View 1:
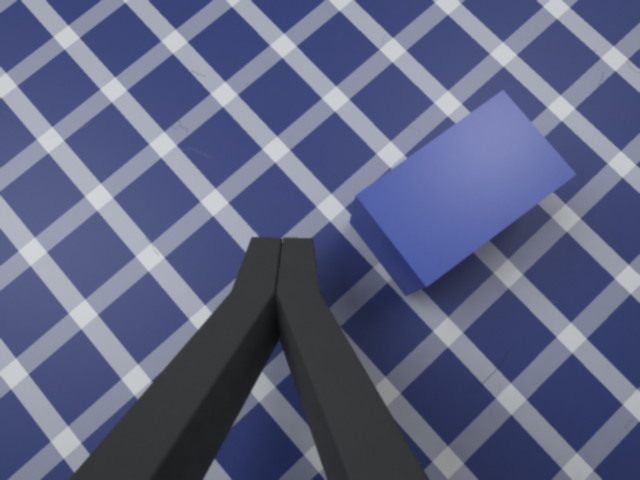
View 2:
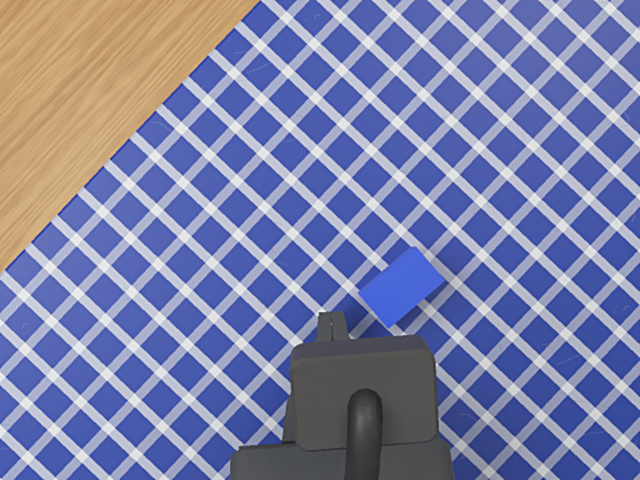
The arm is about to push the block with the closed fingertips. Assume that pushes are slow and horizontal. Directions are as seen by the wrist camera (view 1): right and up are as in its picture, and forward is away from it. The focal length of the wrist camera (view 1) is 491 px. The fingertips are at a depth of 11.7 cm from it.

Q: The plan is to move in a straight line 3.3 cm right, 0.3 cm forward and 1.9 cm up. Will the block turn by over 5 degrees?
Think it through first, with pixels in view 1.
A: The push goes from (283, 263) to (419, 186).
In view 1, it goes mostly right.
The center of mass is at (450, 201).
The push's line passes above the center of mass.
Pushing right, above the center of mass, turns it clockwise.
Answer: Yes

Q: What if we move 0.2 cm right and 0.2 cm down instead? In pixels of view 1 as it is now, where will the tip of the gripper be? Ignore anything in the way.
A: (290, 271)

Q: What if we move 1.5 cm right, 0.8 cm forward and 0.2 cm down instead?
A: (343, 271)

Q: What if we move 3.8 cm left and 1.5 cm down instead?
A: (124, 325)

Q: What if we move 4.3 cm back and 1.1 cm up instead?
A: (262, 205)

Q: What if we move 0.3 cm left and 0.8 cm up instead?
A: (269, 231)

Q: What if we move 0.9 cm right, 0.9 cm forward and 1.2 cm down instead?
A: (321, 307)
